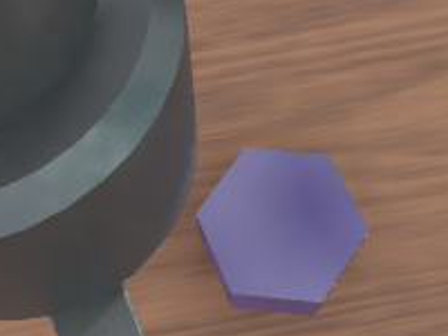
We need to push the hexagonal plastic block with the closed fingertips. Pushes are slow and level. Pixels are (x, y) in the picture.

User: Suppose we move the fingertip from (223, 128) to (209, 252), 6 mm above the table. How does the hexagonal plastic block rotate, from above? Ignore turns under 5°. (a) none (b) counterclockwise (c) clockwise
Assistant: b
